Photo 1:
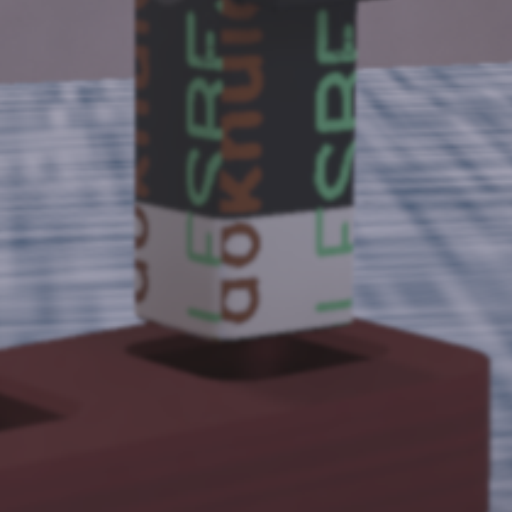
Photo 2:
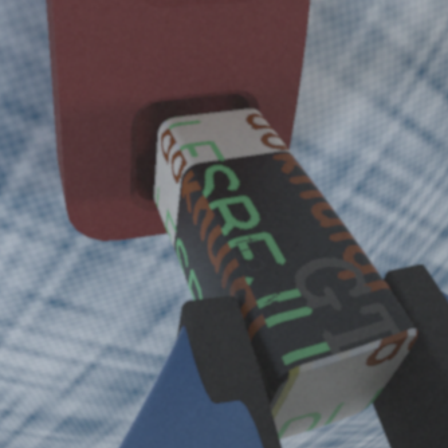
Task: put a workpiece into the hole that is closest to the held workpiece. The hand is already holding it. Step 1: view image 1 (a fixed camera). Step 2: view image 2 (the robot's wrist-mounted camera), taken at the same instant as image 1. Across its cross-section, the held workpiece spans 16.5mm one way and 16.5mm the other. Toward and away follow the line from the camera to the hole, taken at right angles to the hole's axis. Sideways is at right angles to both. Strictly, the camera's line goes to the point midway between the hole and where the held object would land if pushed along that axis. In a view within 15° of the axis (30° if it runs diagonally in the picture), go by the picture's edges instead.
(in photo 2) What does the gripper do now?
Tilt the workpiece's tail end 2° toward the camera, pivoting on its leading end. Shift the workpiece 1.2 mm left. Then guide it straight in.
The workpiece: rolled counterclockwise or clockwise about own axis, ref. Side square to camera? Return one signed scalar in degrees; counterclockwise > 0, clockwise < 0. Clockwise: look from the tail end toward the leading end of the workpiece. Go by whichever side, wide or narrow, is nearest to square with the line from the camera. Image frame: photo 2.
-30
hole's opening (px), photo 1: (255, 349)
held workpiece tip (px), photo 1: (242, 320)
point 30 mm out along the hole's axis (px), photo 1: (249, 40)
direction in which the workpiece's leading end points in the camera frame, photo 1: [0.01, 0.97, 0.25]
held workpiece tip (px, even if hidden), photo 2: (206, 157)
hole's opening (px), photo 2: (195, 153)
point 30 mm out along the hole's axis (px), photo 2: (270, 289)
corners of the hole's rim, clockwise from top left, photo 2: (139, 107), (255, 95), (241, 192), (136, 207)
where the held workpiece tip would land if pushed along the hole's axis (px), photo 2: (201, 148)
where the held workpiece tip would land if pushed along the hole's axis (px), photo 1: (242, 349)
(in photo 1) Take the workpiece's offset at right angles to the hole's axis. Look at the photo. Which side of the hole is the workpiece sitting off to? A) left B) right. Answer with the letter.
A
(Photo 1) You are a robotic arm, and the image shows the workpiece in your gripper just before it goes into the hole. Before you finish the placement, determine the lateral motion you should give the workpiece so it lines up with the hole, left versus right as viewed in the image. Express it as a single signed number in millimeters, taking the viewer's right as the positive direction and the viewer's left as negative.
+1.3 mm
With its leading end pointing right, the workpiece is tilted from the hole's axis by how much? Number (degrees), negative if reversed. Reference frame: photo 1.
-2
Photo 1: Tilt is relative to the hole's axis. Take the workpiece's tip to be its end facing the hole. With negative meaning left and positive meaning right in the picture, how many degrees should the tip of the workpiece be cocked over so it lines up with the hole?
2°
